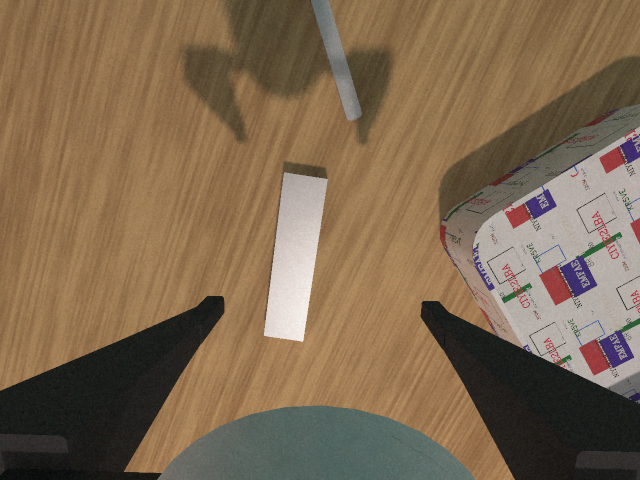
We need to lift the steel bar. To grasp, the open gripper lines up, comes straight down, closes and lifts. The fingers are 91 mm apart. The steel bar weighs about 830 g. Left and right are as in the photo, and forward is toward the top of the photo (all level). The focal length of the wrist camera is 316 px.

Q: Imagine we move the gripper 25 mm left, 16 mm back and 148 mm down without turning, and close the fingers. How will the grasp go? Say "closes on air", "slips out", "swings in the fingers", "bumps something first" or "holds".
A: holds

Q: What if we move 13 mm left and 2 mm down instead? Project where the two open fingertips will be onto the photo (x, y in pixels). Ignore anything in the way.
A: [197, 303] and [391, 307]

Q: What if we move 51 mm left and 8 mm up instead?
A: [105, 311] and [310, 316]

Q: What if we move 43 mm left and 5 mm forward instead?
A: [132, 294] and [327, 298]

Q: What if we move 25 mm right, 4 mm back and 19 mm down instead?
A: [283, 296] and [457, 300]
